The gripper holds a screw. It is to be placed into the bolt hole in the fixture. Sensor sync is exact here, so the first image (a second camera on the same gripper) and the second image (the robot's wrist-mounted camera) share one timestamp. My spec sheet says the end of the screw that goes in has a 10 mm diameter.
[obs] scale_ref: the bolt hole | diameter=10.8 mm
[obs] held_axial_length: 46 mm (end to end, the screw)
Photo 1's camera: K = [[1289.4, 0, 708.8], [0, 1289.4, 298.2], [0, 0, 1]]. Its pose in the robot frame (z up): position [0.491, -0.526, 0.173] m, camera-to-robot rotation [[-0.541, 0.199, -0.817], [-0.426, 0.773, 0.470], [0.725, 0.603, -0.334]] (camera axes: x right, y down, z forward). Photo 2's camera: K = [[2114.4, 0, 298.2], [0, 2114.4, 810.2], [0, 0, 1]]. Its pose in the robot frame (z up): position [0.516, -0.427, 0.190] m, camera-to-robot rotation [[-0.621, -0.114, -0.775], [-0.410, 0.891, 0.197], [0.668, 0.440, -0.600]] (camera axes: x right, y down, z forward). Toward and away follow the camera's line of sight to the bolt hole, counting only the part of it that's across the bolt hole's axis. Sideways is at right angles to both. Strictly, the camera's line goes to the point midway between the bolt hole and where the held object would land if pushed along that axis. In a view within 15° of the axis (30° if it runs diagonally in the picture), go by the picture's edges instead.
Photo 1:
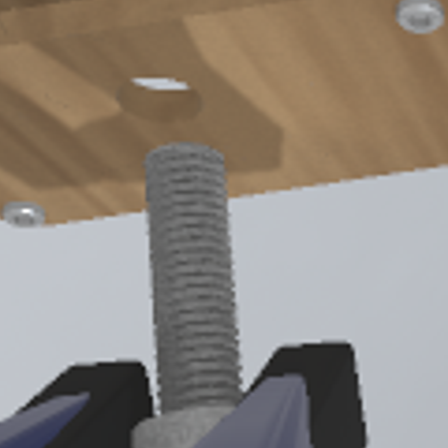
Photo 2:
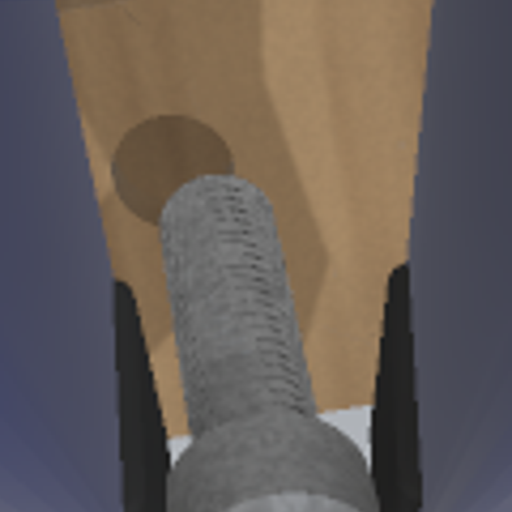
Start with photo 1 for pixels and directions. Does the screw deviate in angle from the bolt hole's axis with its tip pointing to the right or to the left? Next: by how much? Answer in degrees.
6° left

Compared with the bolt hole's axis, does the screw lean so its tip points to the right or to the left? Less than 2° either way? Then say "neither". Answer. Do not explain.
Left

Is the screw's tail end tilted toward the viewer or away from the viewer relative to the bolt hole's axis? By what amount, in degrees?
2° away

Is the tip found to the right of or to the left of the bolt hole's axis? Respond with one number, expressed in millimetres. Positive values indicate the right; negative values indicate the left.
3.4

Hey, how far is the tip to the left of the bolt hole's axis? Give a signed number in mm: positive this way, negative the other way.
-3.4
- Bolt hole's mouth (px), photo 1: (160, 100)
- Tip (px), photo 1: (184, 159)
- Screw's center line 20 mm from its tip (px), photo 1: (194, 302)
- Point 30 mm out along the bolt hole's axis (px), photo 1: (146, 308)
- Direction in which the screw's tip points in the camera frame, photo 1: [-0.20, -0.92, 0.33]
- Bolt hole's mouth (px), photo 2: (173, 172)
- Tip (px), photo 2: (216, 223)
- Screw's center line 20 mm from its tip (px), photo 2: (242, 365)
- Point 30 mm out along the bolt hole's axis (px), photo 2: (172, 362)
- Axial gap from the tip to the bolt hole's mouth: 9.3 mm
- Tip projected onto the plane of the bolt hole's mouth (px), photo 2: (214, 169)
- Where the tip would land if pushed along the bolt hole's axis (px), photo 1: (188, 98)
